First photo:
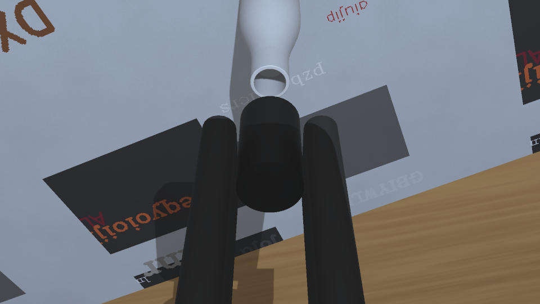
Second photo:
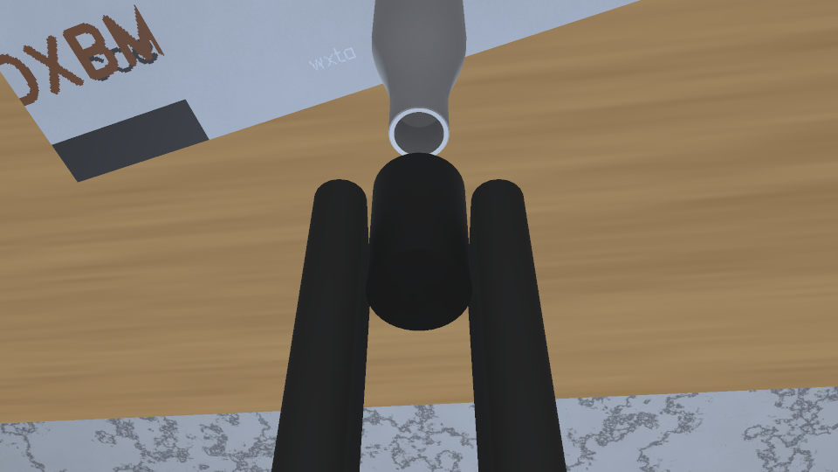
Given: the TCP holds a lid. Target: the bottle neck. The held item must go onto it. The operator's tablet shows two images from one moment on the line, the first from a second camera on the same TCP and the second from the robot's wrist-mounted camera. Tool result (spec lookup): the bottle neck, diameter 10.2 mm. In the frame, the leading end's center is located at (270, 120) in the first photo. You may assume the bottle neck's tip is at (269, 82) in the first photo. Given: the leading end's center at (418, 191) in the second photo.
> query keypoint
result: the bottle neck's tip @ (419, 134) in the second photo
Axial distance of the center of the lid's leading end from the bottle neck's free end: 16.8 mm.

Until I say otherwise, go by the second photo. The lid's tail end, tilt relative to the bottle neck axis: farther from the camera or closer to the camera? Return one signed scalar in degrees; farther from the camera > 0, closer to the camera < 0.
0
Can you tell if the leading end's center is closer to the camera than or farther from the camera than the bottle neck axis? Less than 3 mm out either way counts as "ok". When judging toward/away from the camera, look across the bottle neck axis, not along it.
ok
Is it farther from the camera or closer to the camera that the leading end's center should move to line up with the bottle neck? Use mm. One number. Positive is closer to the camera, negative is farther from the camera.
+0.2
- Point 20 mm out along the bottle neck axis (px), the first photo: (269, 128)
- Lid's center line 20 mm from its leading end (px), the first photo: (270, 175)
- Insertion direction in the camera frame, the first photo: [0.00, -0.62, 0.78]
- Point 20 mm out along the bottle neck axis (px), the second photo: (419, 201)
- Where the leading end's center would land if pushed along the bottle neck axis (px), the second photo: (418, 135)
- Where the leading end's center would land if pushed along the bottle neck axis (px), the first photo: (270, 82)
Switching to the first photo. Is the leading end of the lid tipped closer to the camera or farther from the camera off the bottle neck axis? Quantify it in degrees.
0°
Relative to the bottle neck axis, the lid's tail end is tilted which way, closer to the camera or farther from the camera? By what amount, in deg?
0°
